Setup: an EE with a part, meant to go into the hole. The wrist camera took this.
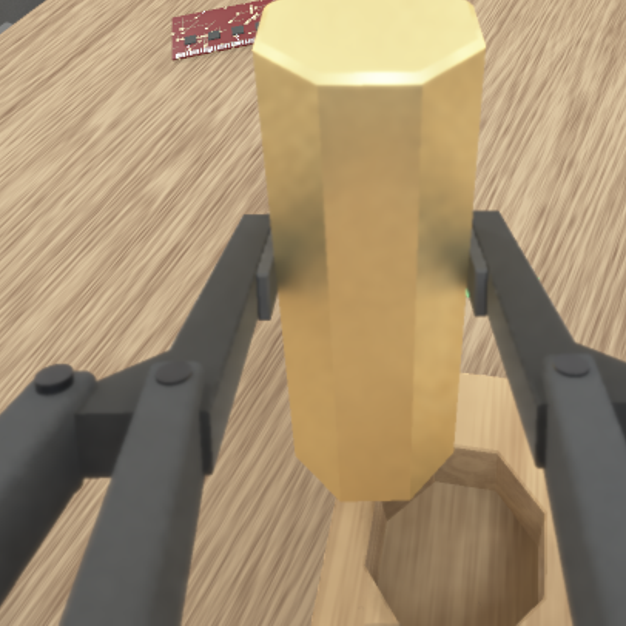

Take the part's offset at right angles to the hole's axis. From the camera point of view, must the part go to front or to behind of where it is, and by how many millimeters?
To front, 21 mm

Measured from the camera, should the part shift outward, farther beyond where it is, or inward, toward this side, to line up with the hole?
Inward

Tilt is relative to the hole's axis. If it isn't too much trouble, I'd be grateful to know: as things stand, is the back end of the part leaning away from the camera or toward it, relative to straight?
Away

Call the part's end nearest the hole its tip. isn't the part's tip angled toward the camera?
yes

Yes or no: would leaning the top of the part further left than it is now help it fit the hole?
yes

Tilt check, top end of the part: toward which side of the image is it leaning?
Right

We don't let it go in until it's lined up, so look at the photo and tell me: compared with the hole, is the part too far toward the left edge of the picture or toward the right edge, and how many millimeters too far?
Toward the left edge, 14 mm

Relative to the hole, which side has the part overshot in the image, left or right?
Left
